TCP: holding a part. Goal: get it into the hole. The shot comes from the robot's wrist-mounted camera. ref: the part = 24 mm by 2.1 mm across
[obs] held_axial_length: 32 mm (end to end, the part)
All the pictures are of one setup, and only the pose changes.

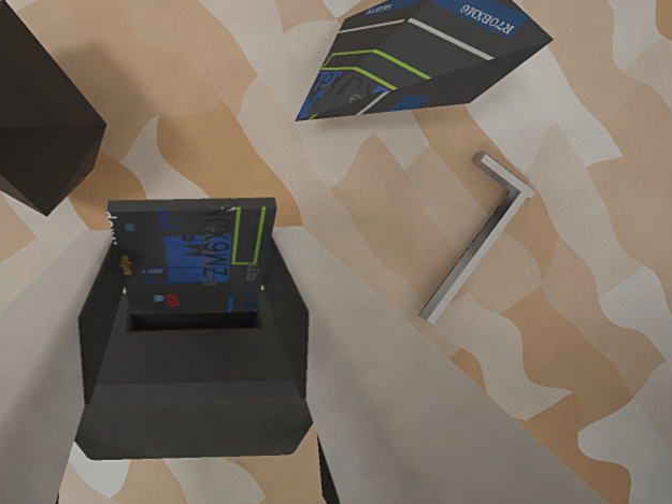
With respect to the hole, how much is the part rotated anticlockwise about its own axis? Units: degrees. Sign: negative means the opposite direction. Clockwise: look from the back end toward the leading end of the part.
0
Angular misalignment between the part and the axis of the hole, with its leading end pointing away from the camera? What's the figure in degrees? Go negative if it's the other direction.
0
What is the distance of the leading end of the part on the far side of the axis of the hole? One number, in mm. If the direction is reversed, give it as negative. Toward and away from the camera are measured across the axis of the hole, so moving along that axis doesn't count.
0.0
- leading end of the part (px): (193, 308)
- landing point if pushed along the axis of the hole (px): (194, 318)

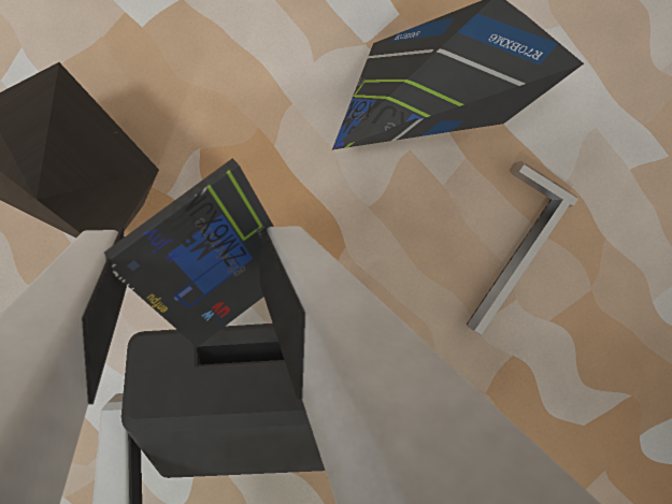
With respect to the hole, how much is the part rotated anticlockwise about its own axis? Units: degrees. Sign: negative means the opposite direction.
26
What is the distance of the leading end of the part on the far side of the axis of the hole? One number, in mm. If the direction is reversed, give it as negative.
1.0
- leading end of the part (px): (246, 304)
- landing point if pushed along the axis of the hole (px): (247, 346)

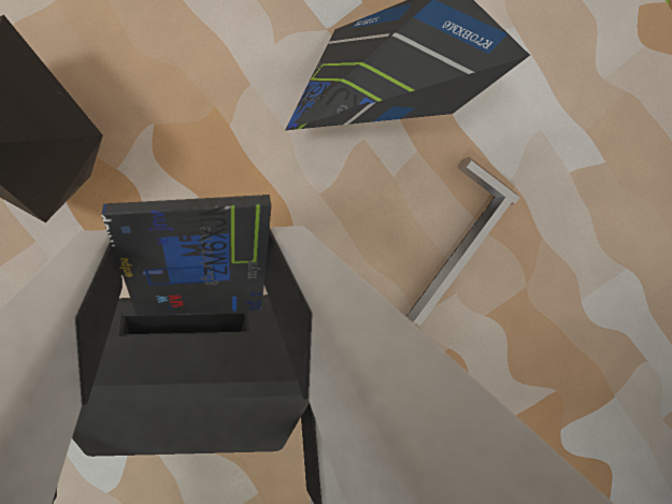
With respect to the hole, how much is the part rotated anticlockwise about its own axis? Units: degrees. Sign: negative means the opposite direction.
0
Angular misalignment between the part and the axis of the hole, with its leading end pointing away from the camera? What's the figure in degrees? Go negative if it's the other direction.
0
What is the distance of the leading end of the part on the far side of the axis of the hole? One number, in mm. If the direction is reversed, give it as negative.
-1.6
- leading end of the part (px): (198, 308)
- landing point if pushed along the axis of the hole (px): (198, 329)

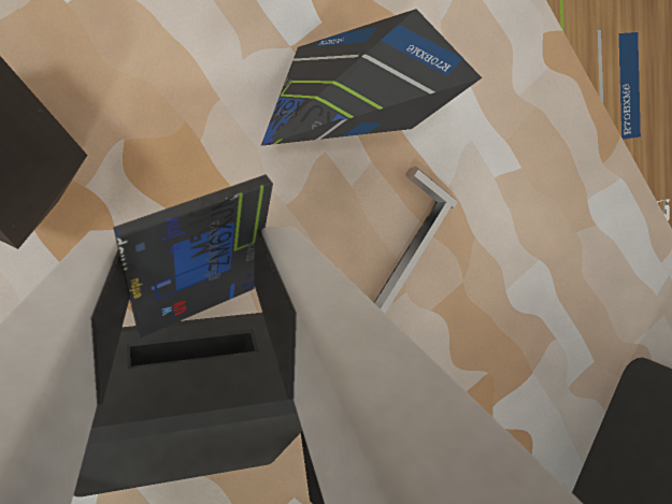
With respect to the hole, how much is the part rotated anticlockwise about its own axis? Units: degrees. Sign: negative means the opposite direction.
15
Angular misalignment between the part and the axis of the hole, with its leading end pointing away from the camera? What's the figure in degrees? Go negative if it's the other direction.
2
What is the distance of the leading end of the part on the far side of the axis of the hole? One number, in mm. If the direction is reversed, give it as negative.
2.5
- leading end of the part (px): (197, 308)
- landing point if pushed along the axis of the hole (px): (191, 334)

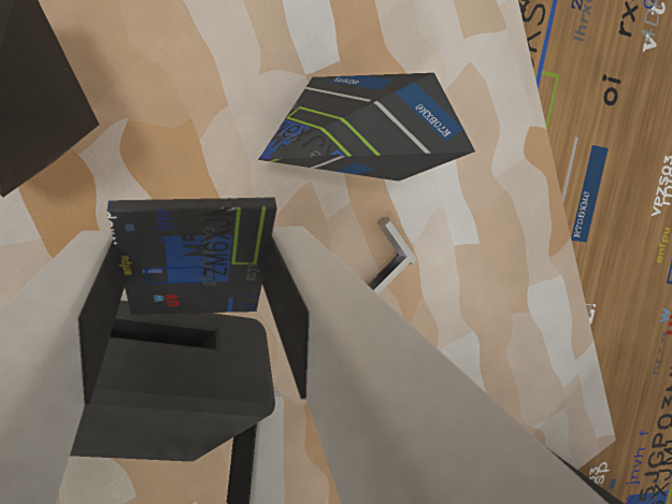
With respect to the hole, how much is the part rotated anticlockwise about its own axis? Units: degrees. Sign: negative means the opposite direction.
0
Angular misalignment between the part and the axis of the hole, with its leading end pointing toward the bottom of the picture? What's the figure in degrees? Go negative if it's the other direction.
1
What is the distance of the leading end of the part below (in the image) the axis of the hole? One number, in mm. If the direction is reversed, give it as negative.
0.4
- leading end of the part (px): (193, 308)
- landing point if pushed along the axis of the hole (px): (173, 335)

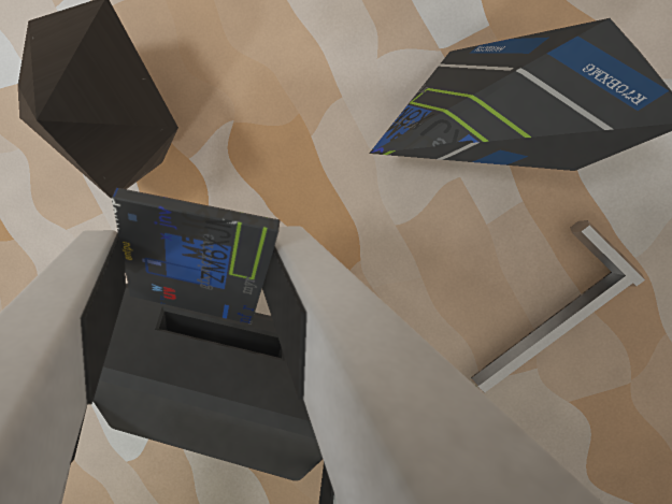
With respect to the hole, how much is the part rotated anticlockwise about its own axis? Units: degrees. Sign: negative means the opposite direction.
1
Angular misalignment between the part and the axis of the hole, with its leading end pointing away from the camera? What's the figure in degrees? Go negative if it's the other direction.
0
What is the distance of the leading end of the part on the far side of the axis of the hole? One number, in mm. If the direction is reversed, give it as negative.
1.3
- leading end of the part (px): (190, 305)
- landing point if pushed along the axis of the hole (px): (191, 326)

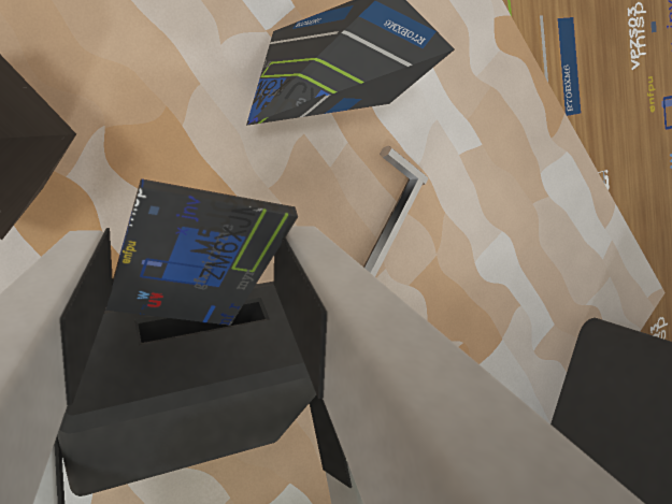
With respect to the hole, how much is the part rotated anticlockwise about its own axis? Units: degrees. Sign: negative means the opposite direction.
-13
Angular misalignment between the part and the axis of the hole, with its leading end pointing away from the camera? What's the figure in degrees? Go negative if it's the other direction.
-4
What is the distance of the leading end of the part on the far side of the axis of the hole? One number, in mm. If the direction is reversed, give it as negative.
-3.2
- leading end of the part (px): (169, 313)
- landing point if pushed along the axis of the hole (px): (167, 325)

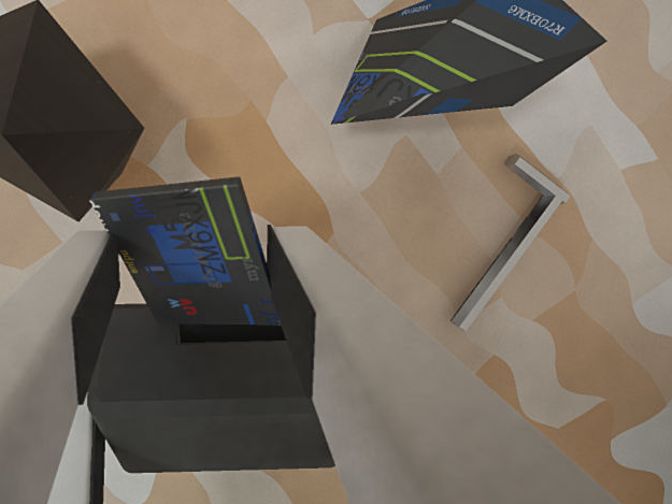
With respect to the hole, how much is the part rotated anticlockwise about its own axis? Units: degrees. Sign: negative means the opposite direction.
-12
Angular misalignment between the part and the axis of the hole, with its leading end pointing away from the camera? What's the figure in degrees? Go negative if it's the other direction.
-9
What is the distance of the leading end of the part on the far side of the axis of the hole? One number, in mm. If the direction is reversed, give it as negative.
-1.0
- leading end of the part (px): (217, 320)
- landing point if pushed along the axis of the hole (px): (217, 330)
